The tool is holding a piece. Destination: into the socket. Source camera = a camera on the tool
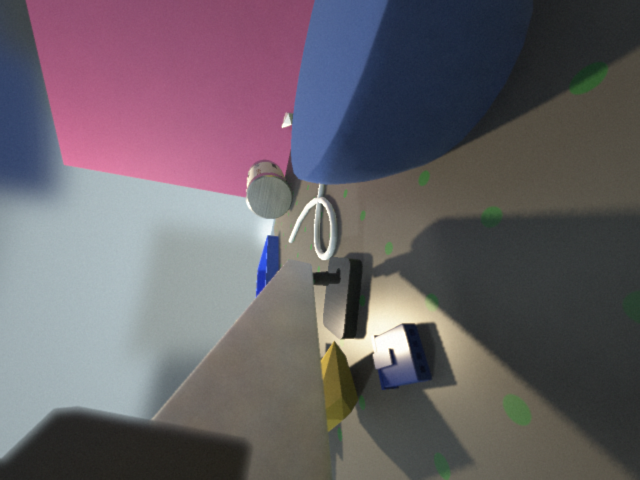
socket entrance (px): (338, 273)
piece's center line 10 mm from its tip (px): (322, 278)
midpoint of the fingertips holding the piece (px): (297, 273)
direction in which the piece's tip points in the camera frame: [0.91, 0.05, 0.40]

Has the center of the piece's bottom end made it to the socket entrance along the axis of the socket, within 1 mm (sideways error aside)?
no
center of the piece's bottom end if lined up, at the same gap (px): (331, 272)
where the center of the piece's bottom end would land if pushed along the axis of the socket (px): (345, 279)

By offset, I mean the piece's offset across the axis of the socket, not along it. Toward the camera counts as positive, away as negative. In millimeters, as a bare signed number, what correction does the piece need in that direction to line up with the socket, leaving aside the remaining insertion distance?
-11.6

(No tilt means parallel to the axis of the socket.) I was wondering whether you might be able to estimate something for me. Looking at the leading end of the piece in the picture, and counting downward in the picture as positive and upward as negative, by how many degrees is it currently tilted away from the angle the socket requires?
-5°

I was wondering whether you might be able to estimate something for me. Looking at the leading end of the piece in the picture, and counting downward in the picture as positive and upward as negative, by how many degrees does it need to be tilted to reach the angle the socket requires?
+5°

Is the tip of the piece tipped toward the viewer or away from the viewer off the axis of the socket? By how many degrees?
3° away

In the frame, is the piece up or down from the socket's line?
It's down from the line in the frame.

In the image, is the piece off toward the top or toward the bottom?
Bottom
